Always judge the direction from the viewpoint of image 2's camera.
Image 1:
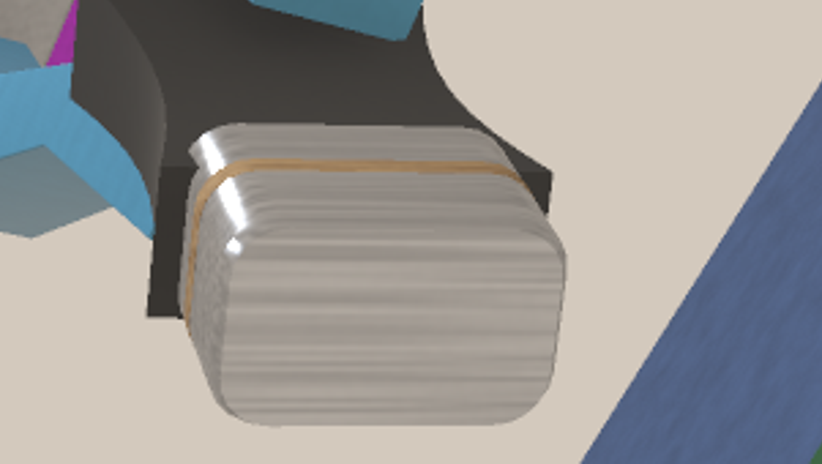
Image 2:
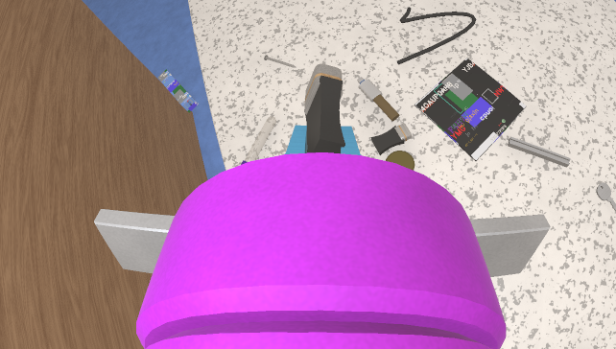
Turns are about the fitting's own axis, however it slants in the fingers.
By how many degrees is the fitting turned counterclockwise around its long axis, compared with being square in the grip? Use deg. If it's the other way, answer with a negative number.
-18
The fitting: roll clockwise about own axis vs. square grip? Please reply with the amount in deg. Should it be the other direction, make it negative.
+18
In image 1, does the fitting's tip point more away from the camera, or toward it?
Toward
